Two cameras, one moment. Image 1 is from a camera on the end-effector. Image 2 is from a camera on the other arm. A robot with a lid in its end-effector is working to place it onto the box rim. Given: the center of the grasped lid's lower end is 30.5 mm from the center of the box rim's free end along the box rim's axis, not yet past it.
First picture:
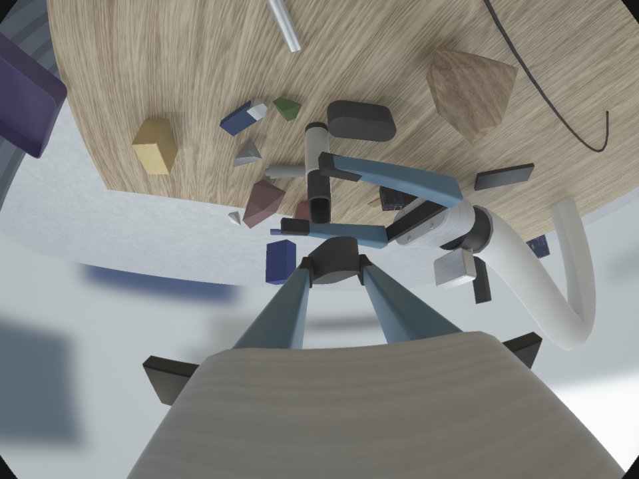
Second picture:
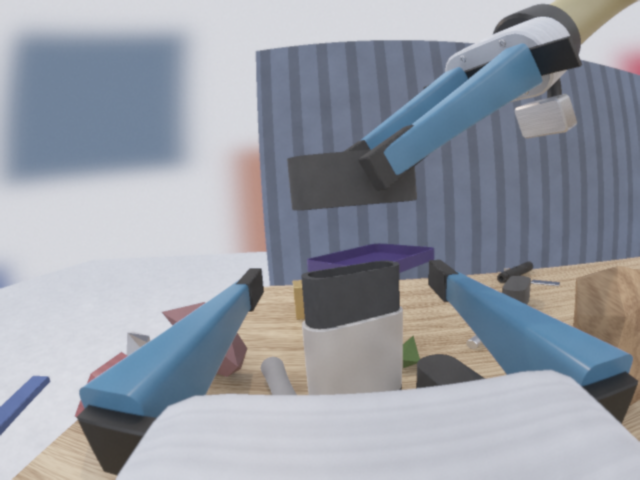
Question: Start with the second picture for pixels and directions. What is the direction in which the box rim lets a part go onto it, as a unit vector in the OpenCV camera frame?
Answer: [0.06, 0.99, 0.14]
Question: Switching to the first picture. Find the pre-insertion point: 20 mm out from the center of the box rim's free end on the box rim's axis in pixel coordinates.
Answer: (321, 235)
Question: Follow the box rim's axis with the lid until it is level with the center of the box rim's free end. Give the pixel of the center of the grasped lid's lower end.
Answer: (328, 212)
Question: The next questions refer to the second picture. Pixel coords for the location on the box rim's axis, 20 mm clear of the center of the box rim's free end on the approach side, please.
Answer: (350, 226)
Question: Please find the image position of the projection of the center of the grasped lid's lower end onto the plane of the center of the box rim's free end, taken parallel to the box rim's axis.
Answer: (358, 271)
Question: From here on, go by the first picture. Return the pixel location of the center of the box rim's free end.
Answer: (320, 212)
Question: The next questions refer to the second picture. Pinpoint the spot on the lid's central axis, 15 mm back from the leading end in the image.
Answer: (352, 170)
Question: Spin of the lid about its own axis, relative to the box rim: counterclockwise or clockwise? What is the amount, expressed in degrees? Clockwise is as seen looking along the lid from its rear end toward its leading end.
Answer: 23° clockwise
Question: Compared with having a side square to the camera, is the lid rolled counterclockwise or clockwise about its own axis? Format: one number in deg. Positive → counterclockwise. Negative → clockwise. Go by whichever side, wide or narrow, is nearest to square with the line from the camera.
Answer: 6
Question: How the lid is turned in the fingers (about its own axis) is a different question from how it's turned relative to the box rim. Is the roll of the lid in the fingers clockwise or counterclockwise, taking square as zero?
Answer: clockwise
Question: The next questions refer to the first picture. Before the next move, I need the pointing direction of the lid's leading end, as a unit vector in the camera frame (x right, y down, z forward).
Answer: [-0.05, -0.95, 0.32]
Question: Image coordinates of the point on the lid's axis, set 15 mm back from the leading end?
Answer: (332, 268)
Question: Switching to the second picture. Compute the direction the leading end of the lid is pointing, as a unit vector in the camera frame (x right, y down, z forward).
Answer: [0.09, 0.98, 0.17]
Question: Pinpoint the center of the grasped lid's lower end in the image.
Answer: (355, 204)
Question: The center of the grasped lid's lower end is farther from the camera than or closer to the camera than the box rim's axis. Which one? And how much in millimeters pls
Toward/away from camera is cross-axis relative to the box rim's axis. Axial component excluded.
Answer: 6.1 mm closer
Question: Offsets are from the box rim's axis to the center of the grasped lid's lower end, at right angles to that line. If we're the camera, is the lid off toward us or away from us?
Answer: toward us
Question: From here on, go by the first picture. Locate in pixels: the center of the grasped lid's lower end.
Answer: (330, 248)
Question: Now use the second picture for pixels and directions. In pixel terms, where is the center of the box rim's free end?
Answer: (352, 269)
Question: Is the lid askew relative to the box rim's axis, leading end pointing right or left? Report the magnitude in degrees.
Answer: 1° right
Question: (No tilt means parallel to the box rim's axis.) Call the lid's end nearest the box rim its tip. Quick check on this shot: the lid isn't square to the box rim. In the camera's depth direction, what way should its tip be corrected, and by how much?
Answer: Toward the camera, 2°
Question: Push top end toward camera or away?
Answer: away
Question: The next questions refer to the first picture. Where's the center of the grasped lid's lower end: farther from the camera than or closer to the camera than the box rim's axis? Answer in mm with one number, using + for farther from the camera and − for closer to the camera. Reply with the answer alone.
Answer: 0.5
